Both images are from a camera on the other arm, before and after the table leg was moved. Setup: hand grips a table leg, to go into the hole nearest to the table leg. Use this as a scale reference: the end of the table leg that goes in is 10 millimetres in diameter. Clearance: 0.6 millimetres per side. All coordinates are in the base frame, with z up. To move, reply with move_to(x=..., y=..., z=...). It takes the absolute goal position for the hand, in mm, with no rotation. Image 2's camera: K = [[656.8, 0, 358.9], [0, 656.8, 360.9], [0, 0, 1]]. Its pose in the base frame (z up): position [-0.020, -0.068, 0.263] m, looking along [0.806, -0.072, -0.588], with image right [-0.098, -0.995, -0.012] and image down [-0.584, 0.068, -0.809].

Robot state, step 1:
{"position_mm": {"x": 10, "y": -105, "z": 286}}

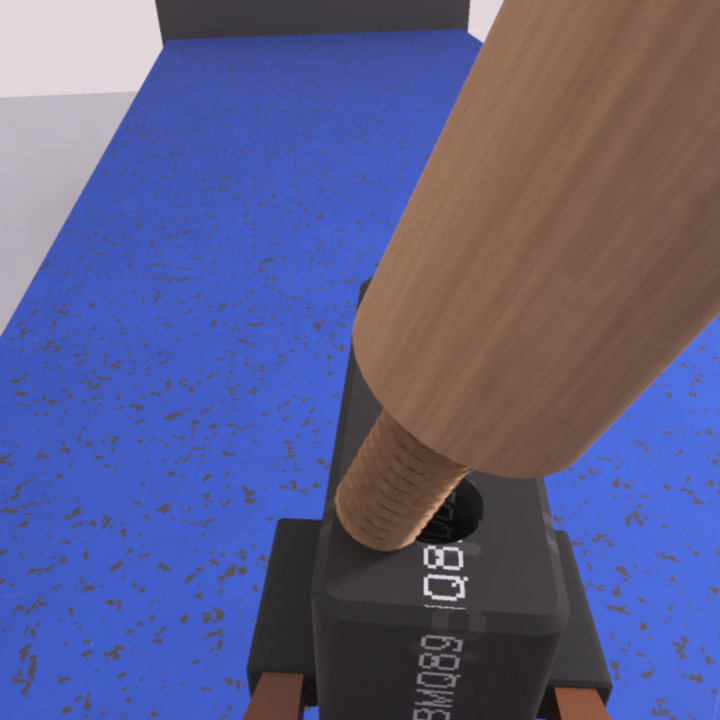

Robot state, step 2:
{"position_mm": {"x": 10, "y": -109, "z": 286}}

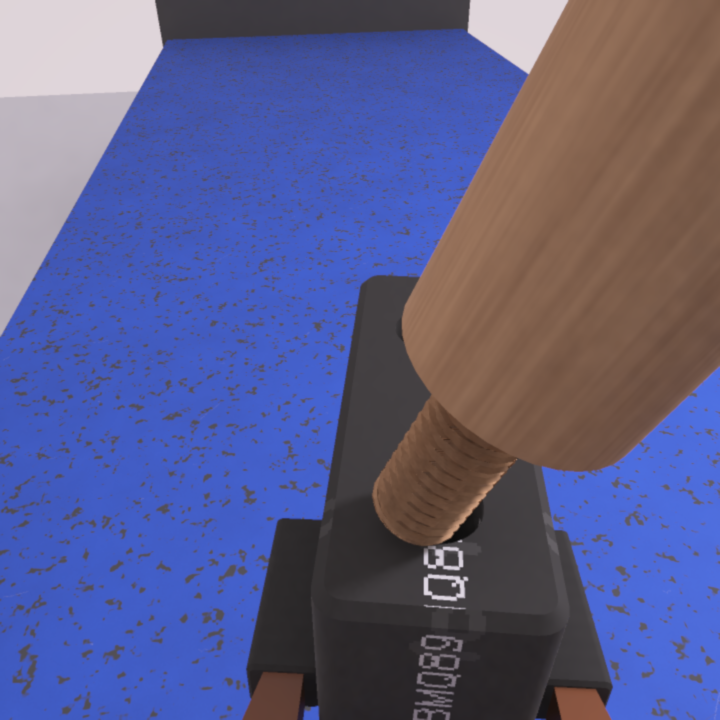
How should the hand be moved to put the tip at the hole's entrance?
move_to(x=12, y=-112, z=284)

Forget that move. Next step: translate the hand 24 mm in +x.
move_to(x=34, y=-109, z=286)
